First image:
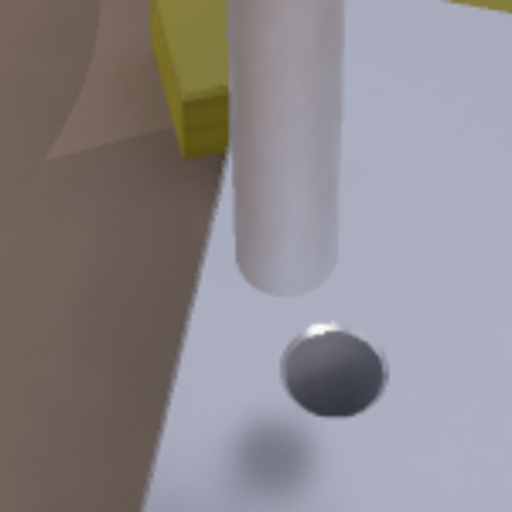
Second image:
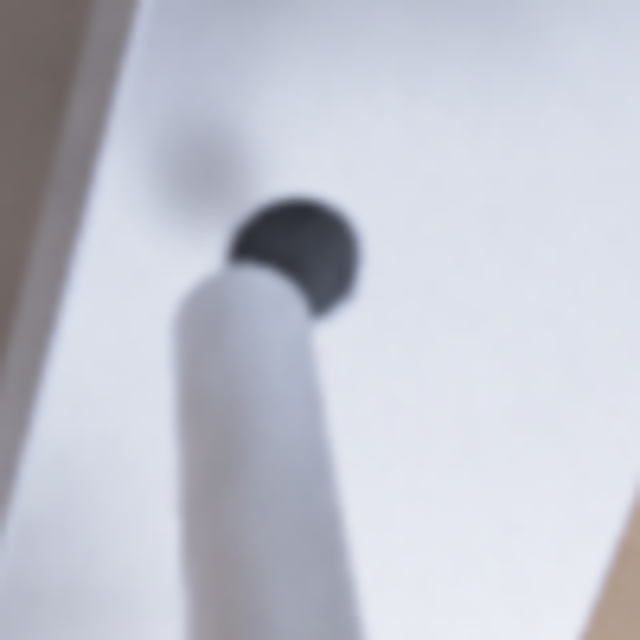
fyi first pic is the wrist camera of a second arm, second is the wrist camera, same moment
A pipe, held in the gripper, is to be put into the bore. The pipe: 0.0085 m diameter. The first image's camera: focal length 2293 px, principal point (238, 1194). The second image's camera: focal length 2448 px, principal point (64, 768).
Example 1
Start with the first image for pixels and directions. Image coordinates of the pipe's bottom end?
(286, 252)
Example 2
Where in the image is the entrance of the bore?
(334, 370)
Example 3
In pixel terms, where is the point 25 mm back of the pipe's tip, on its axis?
(286, 25)
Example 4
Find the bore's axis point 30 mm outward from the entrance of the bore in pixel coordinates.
(358, 131)
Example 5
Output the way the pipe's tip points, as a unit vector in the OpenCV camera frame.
[0.02, 0.26, 0.97]
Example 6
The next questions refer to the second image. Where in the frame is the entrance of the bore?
(294, 265)
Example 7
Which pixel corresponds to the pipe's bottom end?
(240, 333)
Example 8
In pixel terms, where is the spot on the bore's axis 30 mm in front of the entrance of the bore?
(350, 455)
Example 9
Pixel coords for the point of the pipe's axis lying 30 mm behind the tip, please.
(265, 559)
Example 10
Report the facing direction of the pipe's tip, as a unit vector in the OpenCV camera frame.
[0.02, -0.52, 0.85]
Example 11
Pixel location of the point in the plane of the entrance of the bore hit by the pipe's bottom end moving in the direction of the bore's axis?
(221, 249)
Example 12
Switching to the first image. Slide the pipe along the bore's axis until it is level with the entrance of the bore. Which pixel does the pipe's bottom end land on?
(279, 361)
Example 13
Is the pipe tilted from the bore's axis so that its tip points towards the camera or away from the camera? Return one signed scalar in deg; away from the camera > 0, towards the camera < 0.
0
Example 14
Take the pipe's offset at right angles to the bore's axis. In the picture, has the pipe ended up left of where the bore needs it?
Yes
